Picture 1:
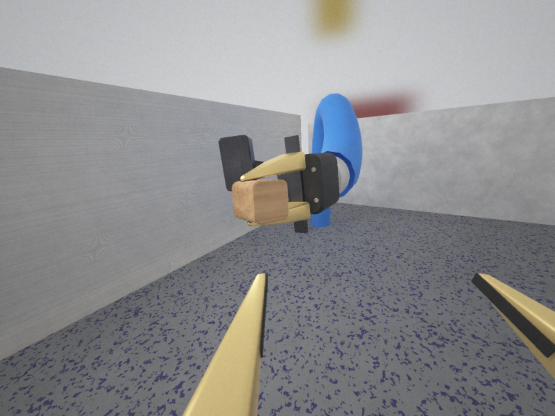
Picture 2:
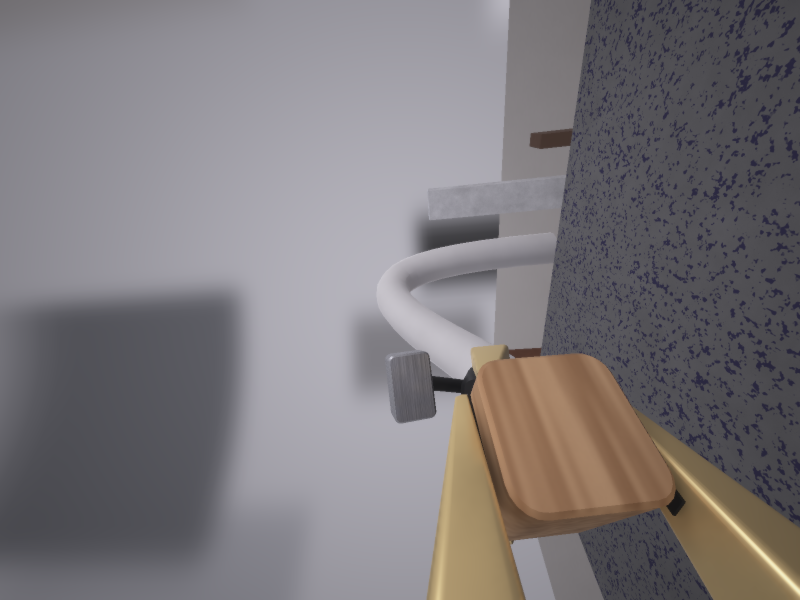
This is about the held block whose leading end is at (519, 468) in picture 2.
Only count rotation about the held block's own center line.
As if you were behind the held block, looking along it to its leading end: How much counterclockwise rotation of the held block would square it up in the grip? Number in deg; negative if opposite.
-5
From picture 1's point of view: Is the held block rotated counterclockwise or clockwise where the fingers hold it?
clockwise
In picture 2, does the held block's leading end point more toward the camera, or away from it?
away
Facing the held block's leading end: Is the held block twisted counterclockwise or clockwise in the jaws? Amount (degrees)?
5° clockwise
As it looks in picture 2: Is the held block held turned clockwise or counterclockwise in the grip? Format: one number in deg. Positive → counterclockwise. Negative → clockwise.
5
